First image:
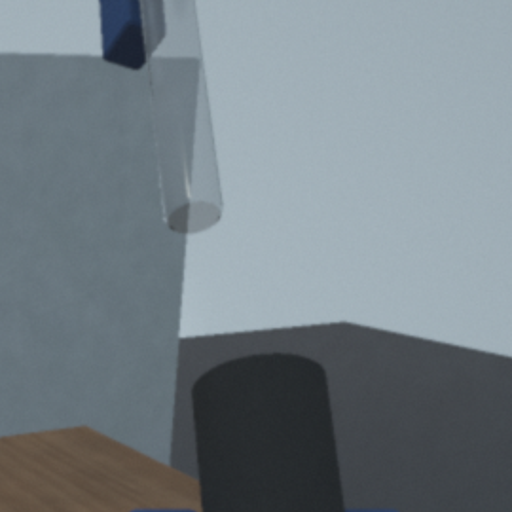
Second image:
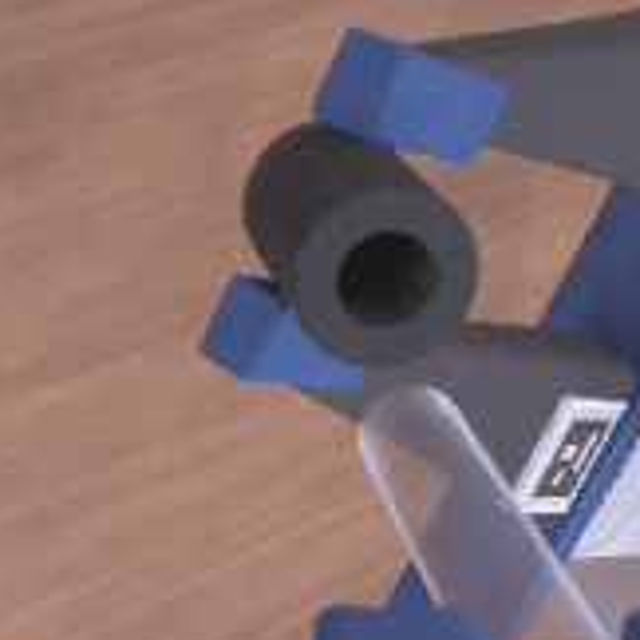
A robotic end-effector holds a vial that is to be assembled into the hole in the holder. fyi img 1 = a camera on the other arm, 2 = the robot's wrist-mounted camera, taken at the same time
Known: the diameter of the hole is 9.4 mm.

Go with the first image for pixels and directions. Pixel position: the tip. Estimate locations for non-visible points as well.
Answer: (194, 218)

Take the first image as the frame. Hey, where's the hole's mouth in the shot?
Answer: (257, 382)

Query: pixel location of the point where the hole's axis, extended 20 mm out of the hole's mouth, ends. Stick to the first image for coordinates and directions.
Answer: (243, 258)

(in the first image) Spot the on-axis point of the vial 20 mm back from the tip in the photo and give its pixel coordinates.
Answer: (180, 110)

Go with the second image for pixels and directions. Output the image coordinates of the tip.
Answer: (407, 431)

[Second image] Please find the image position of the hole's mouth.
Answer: (386, 280)

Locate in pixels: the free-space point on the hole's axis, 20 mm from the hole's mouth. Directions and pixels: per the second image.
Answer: (436, 343)

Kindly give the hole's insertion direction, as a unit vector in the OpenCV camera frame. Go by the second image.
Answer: [0.01, -0.43, 0.90]

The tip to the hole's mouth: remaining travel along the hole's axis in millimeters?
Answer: 28.2 mm

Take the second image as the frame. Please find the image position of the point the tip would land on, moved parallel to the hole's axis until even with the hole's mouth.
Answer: (342, 332)

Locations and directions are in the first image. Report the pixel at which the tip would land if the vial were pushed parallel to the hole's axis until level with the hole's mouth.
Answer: (210, 388)

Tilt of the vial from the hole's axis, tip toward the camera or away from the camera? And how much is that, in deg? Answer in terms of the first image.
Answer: 0 deg

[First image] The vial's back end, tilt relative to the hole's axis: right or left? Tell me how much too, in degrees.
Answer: 1 deg left

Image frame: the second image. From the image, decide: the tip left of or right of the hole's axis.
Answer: Left

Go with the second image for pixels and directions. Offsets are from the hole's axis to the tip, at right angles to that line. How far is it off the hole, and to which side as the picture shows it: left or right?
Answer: 3.7 mm to the left

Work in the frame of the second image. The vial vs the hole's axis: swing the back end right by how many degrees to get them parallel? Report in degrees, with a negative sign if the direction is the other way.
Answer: 1
